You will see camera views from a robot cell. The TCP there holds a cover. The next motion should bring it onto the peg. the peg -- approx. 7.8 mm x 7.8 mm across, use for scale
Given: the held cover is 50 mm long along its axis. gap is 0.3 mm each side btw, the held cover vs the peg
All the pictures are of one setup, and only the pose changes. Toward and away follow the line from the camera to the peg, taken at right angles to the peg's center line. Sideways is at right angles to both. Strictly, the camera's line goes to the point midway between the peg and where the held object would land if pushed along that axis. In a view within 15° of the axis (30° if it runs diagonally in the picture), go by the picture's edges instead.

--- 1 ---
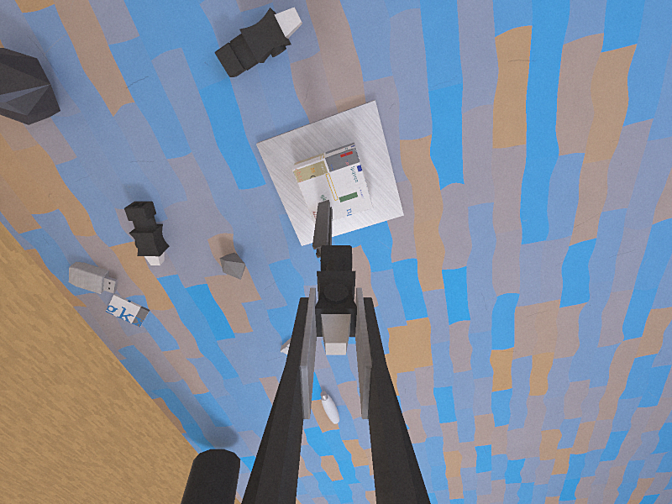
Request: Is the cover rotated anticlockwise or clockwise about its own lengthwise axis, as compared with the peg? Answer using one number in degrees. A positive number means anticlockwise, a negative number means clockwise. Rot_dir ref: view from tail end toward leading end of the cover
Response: -19
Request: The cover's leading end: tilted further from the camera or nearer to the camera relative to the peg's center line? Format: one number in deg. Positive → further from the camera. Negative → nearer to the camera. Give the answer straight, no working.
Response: -10
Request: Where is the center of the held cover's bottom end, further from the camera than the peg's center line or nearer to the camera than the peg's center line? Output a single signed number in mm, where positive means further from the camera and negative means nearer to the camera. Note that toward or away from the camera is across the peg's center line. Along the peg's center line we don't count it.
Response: -3.8
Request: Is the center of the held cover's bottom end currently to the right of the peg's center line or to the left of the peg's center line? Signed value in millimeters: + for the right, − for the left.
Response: 7.3
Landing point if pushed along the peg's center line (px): (336, 245)
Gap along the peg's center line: 10.6 mm

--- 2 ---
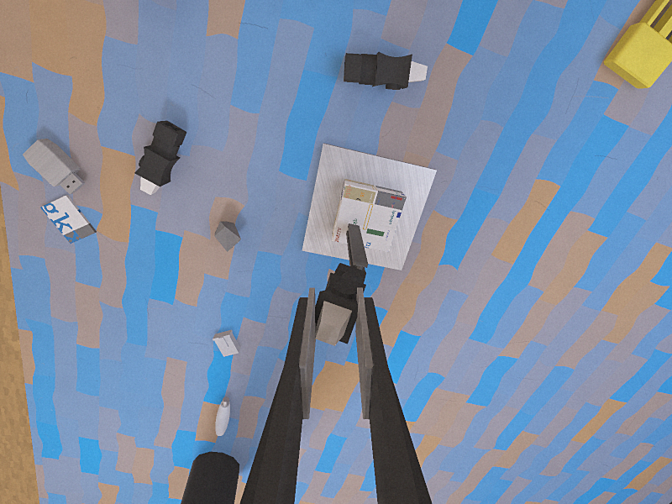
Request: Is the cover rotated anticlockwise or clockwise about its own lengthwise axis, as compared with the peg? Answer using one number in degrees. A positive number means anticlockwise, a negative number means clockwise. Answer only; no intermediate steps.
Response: -3
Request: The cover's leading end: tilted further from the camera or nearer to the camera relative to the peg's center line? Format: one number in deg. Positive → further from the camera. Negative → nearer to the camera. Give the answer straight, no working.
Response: 9
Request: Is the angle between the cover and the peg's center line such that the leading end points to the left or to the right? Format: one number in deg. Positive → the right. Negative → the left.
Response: 10
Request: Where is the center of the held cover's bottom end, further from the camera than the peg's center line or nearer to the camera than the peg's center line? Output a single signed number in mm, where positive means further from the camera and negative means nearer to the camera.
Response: -2.1
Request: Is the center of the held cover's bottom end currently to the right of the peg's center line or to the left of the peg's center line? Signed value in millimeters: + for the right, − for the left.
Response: -6.1
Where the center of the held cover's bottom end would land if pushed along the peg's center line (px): (347, 268)
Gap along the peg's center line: 12.0 mm

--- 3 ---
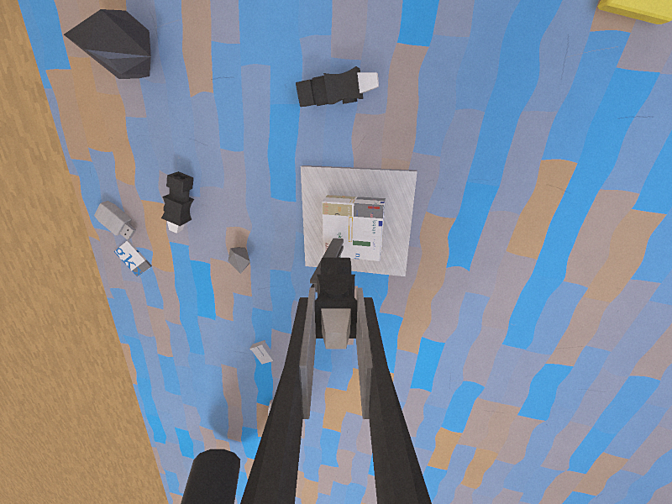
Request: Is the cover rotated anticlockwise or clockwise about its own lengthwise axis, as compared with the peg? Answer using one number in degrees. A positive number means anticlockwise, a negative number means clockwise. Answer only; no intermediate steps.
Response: 0
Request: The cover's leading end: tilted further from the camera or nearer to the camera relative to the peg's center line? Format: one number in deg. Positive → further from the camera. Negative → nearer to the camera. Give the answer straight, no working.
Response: 5
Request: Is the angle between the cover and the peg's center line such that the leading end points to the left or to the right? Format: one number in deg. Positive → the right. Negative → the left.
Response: -11
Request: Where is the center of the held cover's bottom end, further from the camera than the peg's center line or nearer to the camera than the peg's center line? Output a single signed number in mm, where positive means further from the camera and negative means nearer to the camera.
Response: -22.9
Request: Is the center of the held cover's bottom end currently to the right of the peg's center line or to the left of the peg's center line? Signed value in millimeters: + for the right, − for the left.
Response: 5.4
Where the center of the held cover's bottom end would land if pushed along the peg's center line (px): (340, 259)
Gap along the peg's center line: 11.2 mm

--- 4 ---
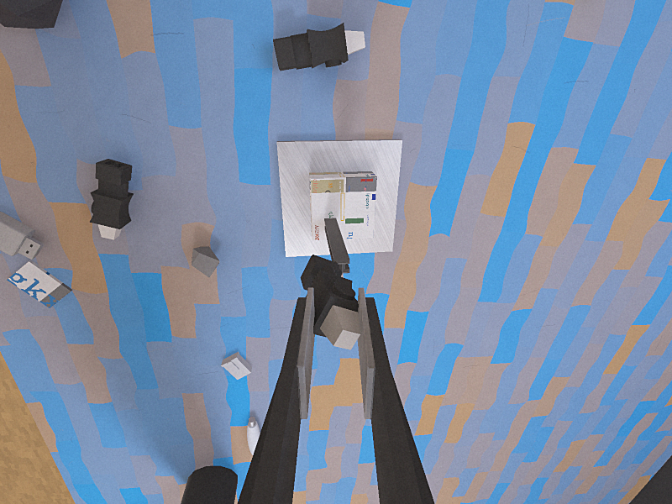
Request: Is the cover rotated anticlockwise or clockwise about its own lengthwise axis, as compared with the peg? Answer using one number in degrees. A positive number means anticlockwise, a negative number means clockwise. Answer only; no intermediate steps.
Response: -28
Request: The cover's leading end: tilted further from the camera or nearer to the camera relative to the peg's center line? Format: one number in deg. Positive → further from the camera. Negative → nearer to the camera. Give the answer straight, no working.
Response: -2
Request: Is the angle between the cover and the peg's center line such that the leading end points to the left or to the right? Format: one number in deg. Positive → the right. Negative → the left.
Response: -7
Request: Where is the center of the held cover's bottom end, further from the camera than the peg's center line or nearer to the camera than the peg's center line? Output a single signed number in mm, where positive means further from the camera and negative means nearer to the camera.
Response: -2.2
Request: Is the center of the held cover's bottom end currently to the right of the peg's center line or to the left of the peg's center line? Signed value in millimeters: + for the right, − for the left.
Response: -11.7
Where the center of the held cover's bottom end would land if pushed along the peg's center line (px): (318, 269)
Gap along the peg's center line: 1.3 mm

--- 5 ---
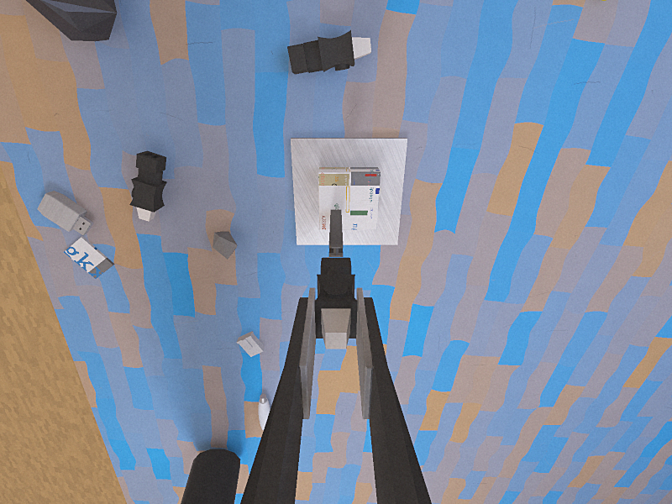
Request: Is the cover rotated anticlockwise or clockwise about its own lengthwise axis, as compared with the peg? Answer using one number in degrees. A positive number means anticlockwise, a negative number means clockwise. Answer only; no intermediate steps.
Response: 0
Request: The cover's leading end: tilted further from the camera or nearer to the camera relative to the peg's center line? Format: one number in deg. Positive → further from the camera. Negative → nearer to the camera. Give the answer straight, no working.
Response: 0
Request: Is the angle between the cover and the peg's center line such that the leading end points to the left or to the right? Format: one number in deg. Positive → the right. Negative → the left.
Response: 0
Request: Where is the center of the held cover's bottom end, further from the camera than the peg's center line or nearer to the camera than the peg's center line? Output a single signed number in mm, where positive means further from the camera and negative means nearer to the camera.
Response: 0.0
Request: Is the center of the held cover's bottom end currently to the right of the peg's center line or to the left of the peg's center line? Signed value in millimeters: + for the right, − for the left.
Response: 0.0
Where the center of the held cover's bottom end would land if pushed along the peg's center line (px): (336, 251)
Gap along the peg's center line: 20.4 mm

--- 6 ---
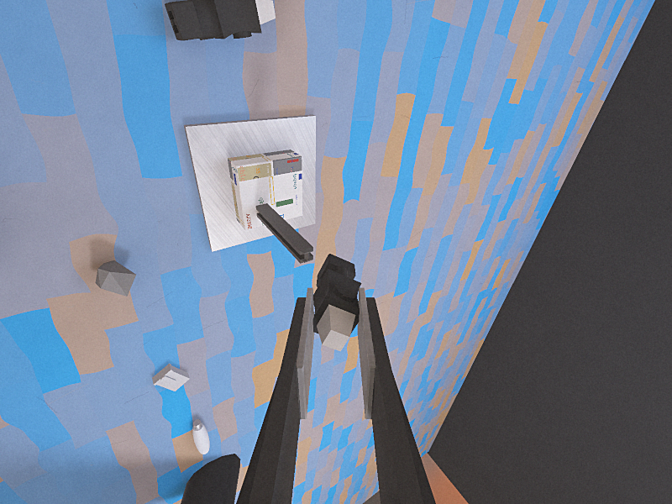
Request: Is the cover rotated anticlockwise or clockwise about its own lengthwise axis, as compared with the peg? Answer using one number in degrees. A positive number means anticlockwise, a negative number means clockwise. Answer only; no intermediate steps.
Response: -26
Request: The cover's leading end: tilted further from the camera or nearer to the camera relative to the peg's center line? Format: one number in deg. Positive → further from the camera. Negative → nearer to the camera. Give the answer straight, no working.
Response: 28
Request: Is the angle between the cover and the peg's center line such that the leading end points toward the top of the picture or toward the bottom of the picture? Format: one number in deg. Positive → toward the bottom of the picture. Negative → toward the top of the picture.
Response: -21
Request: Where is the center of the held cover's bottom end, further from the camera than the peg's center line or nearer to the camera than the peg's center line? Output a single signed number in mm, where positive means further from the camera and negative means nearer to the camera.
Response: 4.4
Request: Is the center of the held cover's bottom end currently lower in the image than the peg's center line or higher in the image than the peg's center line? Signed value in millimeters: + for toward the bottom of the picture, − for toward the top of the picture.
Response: -4.9
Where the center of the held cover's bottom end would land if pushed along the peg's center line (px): (319, 254)
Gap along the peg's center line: 15.9 mm

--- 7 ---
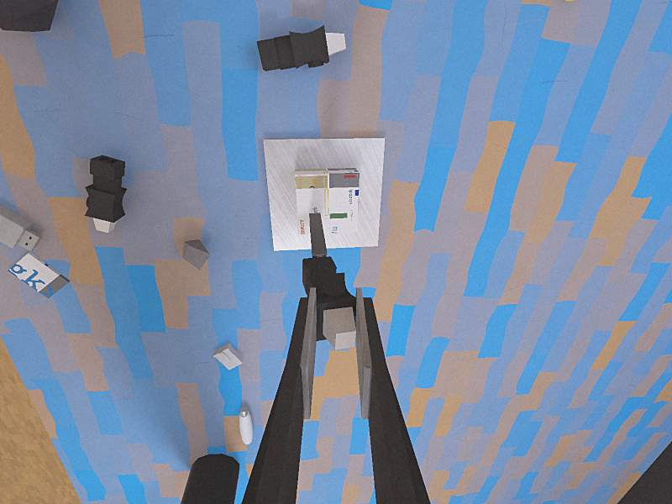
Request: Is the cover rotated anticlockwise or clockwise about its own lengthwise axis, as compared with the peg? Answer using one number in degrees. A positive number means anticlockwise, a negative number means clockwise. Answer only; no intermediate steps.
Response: -3
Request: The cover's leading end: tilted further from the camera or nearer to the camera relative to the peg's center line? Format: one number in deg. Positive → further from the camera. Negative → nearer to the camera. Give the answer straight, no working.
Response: -1
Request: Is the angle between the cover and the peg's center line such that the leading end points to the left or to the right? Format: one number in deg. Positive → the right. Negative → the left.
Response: -9
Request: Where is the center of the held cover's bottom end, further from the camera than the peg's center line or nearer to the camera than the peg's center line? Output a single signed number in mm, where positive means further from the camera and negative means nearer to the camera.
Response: -0.7
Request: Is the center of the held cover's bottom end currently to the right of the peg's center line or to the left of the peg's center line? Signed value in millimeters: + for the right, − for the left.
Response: -2.1
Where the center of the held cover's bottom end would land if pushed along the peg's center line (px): (315, 258)
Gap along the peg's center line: 11.8 mm

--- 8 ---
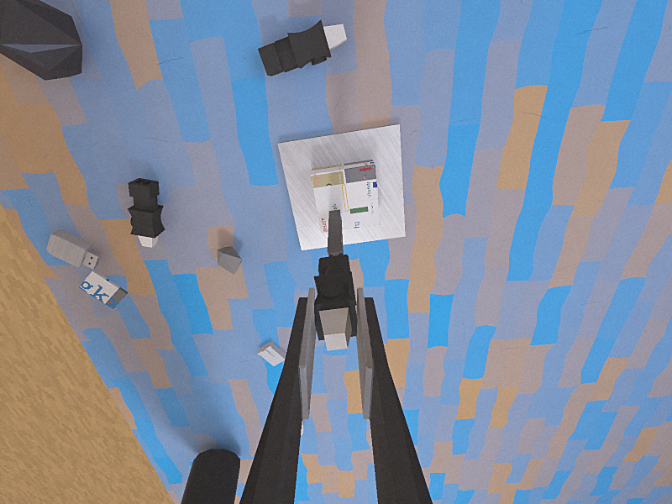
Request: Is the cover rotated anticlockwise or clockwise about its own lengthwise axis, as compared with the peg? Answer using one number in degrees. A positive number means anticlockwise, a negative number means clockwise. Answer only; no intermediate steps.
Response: 0
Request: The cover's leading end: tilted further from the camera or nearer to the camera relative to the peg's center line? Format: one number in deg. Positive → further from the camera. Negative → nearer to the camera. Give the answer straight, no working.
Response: 0
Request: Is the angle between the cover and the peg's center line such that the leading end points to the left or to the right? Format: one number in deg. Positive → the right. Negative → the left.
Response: 0
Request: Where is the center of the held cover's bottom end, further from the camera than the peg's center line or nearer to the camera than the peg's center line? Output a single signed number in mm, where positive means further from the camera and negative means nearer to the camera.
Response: -0.2
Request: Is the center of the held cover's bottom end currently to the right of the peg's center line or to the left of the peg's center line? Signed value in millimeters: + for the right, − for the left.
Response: -0.1
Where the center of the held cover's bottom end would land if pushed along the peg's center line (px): (335, 257)
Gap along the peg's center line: 11.4 mm
